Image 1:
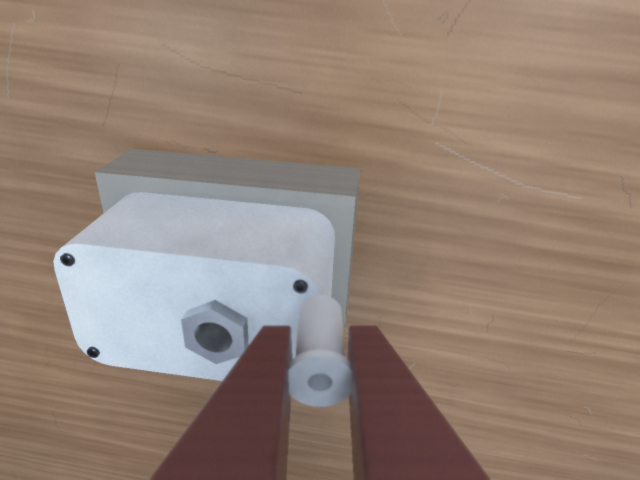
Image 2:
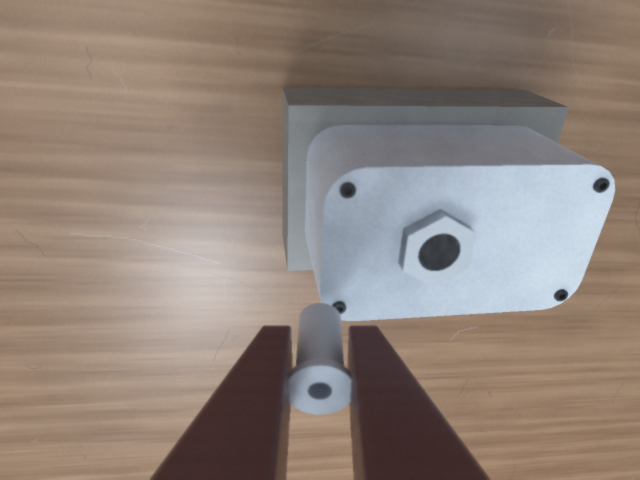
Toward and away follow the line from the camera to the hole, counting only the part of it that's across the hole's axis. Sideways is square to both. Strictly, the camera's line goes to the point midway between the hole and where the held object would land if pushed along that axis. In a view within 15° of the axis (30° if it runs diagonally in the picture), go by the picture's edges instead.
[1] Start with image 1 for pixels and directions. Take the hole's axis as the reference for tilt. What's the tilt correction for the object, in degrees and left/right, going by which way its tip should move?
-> 8° right
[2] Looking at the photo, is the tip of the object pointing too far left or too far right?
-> It's pointing too far left.
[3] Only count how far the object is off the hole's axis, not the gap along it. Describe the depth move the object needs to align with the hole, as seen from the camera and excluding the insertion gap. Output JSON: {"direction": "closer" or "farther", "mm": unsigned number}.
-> {"direction": "farther", "mm": 25.1}
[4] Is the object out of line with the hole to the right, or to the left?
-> right
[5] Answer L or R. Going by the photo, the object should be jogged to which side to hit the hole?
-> L
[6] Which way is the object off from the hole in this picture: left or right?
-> right
